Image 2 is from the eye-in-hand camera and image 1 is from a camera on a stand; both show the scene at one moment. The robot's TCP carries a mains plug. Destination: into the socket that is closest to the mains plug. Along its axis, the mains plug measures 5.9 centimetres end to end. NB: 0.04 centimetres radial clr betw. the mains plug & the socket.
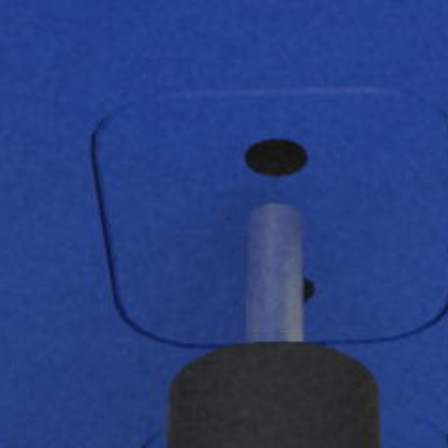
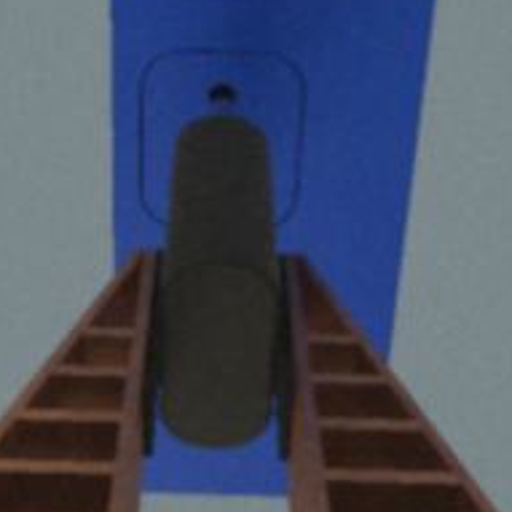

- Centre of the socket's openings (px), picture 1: (281, 226)
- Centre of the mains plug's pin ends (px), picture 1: (280, 282)
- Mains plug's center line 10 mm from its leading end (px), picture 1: (279, 385)
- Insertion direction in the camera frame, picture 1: [-0.07, -0.76, 0.65]
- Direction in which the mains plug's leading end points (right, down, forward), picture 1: [-0.06, -0.75, 0.65]
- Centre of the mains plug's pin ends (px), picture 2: (220, 155)
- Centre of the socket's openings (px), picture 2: (220, 143)
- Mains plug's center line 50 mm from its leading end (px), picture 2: (218, 320)
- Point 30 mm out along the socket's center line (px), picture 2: (219, 228)
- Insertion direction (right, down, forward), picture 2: [0.01, -0.48, 0.88]
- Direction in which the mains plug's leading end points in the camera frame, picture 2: [0.00, -0.49, 0.87]
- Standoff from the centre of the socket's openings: 5 mm
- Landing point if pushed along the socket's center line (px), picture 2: (220, 142)
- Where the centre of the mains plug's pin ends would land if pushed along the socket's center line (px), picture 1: (281, 228)
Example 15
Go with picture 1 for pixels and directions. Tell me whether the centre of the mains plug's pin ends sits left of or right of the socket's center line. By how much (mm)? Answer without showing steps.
0 mm
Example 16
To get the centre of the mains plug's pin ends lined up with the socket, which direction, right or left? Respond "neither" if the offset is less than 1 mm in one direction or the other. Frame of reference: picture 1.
neither
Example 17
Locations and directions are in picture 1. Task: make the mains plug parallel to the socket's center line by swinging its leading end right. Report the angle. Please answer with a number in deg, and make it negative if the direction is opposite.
0
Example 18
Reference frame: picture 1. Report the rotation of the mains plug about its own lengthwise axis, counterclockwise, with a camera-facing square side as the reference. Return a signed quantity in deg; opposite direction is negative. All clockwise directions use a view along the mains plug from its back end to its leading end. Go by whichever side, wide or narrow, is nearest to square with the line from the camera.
3
